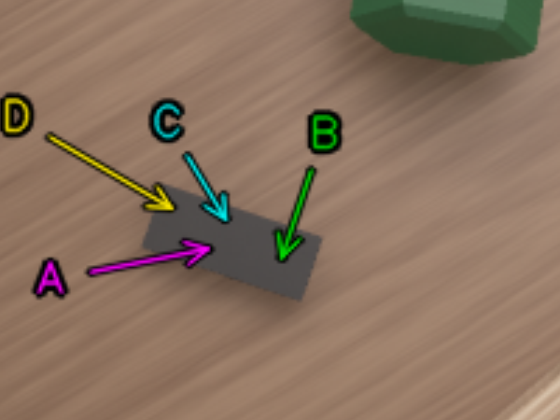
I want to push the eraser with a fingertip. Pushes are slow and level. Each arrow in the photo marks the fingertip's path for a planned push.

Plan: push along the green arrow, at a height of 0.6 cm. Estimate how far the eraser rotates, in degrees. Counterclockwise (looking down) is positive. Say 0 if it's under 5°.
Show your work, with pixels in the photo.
The push goes from [311, 170] to [281, 257].
In the photo, it goes mostly down.
The center of mass is at [233, 243].
The push's line passes right of the center of mass.
Pushing down, right of the center of mass, turns it clockwise.
Answer: -26
